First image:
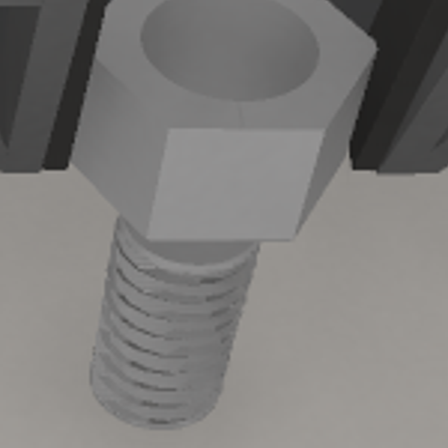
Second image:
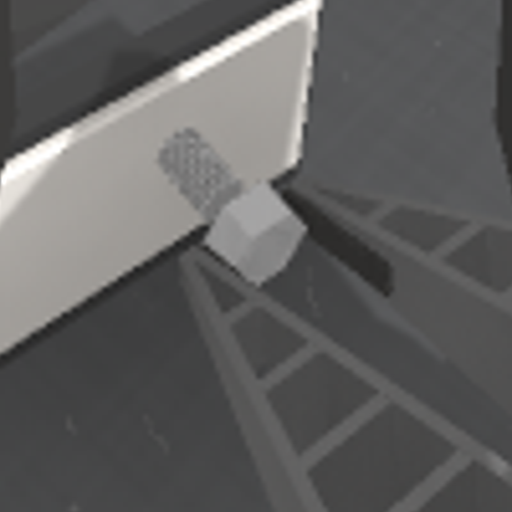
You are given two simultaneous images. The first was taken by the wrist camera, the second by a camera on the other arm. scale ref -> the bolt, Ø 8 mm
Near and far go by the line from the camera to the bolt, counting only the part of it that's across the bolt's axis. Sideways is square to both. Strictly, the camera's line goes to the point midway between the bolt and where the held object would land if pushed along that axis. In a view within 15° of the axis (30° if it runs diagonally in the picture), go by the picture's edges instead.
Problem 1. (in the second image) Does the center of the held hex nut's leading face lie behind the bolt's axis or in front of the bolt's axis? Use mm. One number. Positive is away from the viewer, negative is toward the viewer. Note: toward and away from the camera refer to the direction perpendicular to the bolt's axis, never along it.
0.0
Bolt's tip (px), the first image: (190, 218)
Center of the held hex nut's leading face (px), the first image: (203, 160)
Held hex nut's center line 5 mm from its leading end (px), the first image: (222, 76)
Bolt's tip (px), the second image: (224, 201)
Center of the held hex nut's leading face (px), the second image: (239, 219)
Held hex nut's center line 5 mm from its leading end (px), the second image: (260, 244)
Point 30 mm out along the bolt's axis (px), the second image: (360, 359)
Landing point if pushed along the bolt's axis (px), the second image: (224, 201)
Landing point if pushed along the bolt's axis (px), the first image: (190, 218)
